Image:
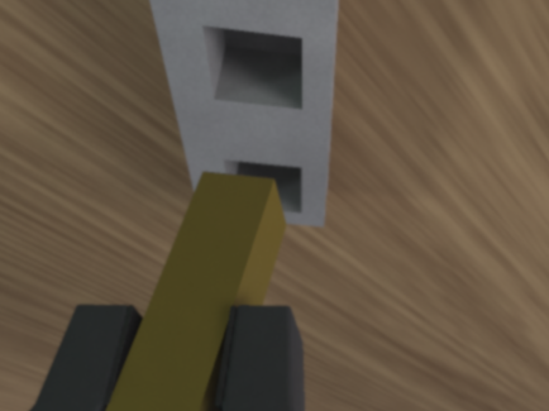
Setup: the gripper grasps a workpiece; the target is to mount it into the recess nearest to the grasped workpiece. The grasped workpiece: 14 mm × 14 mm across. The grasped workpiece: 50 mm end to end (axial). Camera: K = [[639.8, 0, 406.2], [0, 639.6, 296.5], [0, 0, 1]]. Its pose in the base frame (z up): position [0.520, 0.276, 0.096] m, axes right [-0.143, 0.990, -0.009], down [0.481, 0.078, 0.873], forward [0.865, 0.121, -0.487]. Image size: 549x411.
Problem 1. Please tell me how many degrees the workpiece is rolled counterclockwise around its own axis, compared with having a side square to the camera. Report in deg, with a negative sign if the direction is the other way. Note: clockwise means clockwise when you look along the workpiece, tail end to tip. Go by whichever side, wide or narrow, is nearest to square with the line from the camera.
+24
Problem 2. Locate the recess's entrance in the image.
(255, 70)
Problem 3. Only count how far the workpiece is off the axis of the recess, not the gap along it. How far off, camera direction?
10.5 mm too far from the camera.
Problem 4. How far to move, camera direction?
10.5 mm toward the camera.
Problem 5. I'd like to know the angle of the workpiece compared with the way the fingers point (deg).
8°
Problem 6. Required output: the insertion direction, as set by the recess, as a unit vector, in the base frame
[0.00, 0.00, -1.00]
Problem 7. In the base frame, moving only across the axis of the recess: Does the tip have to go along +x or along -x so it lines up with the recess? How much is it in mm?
-x, 10.8 mm
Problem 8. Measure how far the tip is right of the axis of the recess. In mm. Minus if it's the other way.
+2.5
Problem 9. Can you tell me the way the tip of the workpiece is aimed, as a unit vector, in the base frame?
[0.01, 0.14, -0.99]
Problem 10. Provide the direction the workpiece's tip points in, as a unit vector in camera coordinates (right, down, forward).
[0.14, -0.85, 0.51]
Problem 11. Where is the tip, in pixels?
(247, 196)
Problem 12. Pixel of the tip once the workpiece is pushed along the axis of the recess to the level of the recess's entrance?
(261, 109)
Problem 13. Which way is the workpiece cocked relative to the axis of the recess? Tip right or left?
Right
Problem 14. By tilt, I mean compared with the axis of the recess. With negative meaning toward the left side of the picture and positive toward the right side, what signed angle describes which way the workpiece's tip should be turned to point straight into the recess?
-8°
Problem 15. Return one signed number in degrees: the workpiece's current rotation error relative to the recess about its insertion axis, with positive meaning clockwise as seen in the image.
-9
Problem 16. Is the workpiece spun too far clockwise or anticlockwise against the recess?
anticlockwise
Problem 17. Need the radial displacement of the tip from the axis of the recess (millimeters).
10.8 mm
